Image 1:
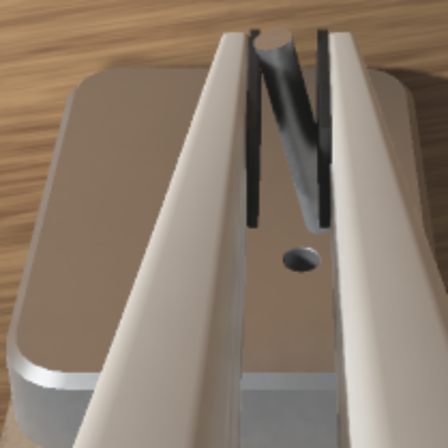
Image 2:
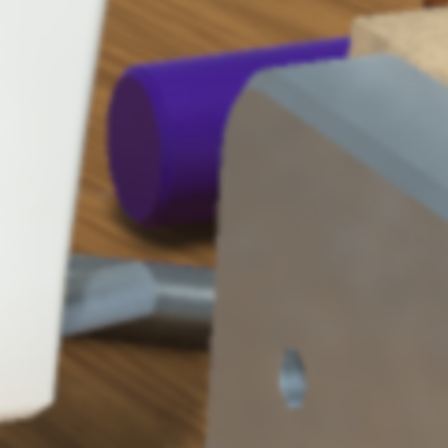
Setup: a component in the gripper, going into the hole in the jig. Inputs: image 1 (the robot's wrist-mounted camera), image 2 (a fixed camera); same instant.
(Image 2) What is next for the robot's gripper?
Tilt the component's back end 5 degrees toward the top of the picture and 12 degrees to the far side, pivoting on its tip. Shift the component 0.010 m toward the bottom of the picture and 0.001 m to the far side. Then slide it straight in.
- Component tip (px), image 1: x=323, y=221
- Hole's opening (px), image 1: x=301, y=259
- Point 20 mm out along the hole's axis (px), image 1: x=301, y=152
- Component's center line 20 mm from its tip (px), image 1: x=291, y=107
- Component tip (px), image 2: x=140, y=288
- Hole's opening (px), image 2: x=292, y=378
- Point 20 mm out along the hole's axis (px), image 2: x=98, y=407
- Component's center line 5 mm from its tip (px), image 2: x=96, y=299
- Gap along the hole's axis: 0.015 m
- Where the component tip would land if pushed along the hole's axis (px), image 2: x=286, y=267
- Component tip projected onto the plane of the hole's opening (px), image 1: x=322, y=302
